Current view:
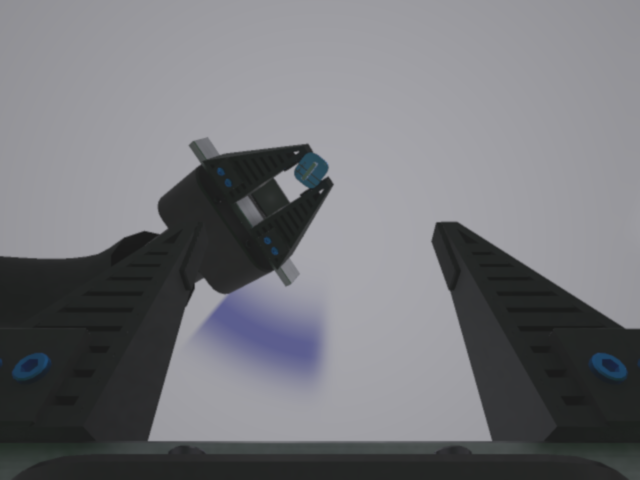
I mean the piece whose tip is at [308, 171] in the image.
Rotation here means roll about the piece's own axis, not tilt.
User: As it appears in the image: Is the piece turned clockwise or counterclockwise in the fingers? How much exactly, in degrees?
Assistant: counterclockwise, 19 degrees

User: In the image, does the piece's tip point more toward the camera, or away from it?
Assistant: toward

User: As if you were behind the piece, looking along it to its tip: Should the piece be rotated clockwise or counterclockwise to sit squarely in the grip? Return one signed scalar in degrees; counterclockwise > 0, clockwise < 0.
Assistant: +19

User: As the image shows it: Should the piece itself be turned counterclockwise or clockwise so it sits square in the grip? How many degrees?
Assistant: clockwise, 19 degrees
